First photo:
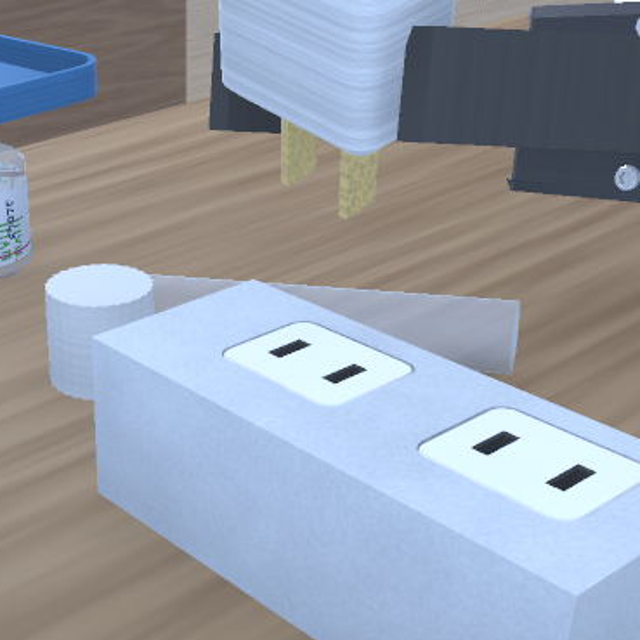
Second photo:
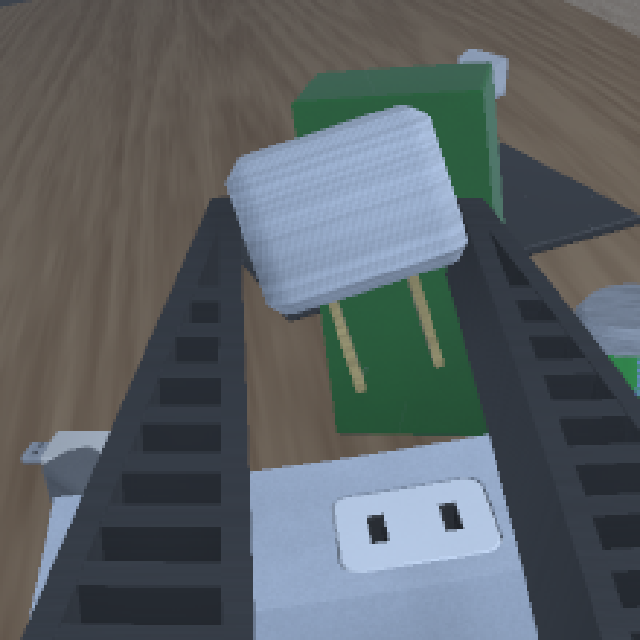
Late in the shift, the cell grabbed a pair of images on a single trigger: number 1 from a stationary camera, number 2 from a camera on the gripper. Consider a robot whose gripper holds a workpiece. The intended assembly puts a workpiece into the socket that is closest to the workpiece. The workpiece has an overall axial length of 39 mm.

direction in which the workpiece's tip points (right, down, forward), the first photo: [0.12, 0.71, 0.70]
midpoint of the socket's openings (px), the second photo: (414, 522)
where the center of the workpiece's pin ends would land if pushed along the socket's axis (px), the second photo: (412, 522)
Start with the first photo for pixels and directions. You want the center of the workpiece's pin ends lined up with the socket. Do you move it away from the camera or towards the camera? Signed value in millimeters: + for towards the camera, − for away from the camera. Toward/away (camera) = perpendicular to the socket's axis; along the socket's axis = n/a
0
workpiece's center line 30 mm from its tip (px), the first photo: (331, 15)
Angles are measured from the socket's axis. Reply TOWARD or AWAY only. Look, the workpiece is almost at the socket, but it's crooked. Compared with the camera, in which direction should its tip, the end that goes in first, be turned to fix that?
TOWARD
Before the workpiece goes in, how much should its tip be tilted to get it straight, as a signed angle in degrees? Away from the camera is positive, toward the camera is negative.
-16°
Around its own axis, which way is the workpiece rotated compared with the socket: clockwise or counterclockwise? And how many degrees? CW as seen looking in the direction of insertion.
clockwise, 1°
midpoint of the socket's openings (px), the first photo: (316, 360)
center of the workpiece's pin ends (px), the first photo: (327, 193)
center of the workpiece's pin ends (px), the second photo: (399, 374)
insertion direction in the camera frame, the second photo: [0.16, 0.91, 0.39]
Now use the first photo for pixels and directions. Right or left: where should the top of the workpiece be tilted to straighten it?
right
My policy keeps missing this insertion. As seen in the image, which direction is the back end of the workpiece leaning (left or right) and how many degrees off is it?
Left, 2 degrees
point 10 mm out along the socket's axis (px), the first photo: (319, 306)
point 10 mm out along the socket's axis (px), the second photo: (410, 475)
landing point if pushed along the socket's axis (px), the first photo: (317, 361)
